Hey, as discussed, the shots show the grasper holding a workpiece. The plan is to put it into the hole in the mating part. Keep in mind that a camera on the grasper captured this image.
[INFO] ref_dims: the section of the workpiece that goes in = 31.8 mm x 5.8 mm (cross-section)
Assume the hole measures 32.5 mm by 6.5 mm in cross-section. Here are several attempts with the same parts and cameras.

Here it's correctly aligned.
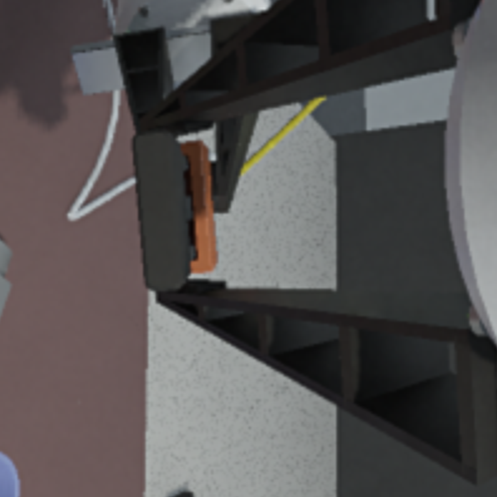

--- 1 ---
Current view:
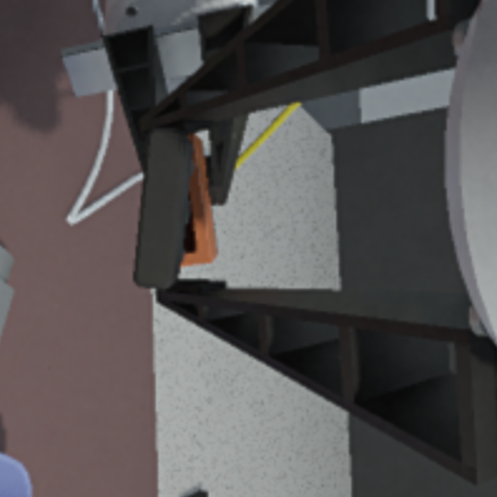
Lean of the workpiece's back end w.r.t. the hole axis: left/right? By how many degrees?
right, 1°
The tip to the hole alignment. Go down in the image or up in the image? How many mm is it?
up, 3.1 mm
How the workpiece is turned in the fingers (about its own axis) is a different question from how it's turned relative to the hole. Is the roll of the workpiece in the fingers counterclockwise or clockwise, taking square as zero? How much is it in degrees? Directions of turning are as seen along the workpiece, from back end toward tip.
clockwise, 11°
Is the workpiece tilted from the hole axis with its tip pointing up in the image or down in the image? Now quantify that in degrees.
down, 1°
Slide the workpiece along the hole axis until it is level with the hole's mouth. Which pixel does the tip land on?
(181, 211)
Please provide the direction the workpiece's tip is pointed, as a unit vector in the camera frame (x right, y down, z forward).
[0.22, -0.07, 0.97]

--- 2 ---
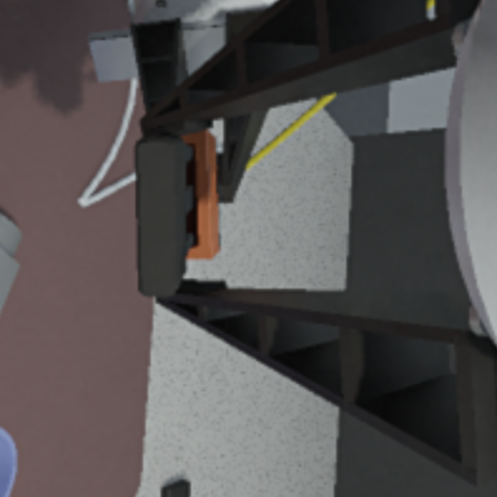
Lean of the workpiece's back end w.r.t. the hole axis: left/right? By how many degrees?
right, 1°
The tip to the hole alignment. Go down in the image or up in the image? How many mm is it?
up, 0.3 mm
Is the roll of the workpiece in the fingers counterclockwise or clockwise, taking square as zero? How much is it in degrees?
clockwise, 5°
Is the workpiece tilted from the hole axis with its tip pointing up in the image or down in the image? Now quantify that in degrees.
up, 6°
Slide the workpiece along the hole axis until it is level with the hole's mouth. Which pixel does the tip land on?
(187, 196)
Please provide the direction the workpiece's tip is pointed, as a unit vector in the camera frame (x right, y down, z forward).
[0.25, -0.19, 0.95]

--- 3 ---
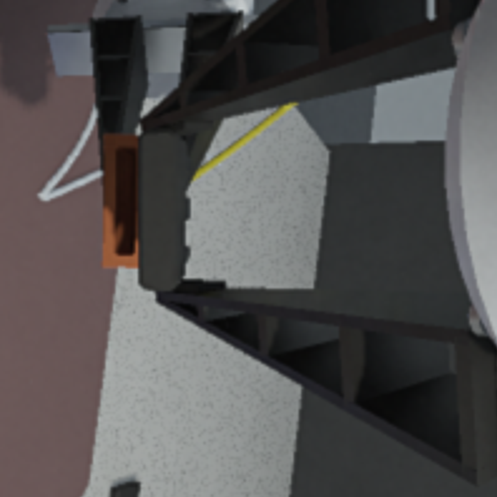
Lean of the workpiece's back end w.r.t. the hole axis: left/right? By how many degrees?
0°
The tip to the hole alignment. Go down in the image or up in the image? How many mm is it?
up, 2.0 mm
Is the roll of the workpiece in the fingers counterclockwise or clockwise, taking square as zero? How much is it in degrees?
clockwise, 5°
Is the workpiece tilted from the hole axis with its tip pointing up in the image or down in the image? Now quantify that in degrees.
0°
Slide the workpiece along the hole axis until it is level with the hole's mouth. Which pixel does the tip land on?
(181, 208)
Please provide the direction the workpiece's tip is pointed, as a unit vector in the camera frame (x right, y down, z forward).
[0.24, -0.09, 0.97]

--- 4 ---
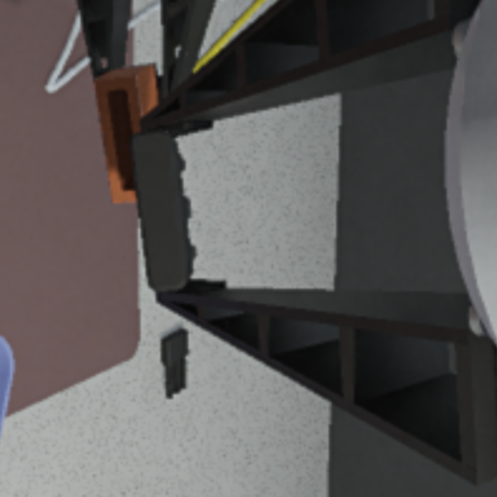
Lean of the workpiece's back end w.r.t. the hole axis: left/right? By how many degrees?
0°
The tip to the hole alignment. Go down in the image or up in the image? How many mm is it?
up, 15.1 mm
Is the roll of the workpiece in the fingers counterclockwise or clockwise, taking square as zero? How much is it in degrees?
counterclockwise, 2°
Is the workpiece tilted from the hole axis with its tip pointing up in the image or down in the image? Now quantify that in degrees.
down, 16°
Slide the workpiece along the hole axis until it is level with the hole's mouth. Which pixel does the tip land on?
(188, 192)
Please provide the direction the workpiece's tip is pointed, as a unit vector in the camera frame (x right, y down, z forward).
[0.24, -0.09, 0.97]

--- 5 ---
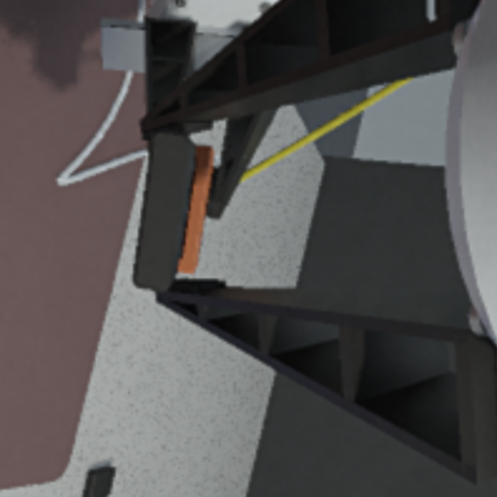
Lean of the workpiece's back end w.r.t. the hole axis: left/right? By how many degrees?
0°
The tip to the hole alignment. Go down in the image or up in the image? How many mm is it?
0.0 mm
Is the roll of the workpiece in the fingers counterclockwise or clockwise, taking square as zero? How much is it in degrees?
clockwise, 13°
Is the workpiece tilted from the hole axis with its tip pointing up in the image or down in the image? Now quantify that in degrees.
0°
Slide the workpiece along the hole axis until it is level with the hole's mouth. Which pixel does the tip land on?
(180, 207)
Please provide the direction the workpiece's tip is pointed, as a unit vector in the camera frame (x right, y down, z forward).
[0.21, -0.09, 0.97]

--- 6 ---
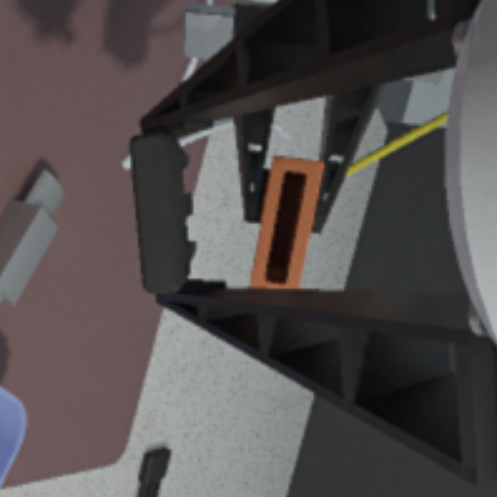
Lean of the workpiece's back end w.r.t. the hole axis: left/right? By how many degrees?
0°
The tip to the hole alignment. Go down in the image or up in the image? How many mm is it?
down, 6.5 mm
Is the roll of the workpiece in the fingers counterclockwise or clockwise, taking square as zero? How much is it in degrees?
0°
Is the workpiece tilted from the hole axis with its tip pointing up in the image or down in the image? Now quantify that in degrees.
down, 2°
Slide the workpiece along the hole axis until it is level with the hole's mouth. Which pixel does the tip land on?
(183, 203)
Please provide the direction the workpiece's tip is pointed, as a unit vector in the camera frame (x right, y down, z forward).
[0.26, -0.13, 0.96]

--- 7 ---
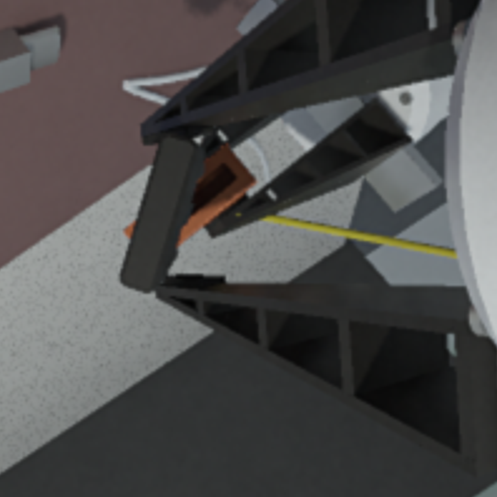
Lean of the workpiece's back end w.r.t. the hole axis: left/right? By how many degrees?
0°
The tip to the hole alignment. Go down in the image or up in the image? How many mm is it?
up, 1.5 mm
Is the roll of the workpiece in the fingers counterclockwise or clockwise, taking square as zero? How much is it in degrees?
clockwise, 22°
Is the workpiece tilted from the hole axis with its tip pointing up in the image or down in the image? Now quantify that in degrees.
0°
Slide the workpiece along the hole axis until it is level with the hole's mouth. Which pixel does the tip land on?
(182, 211)
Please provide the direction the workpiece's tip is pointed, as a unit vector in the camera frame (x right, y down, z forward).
[0.24, -0.09, 0.97]
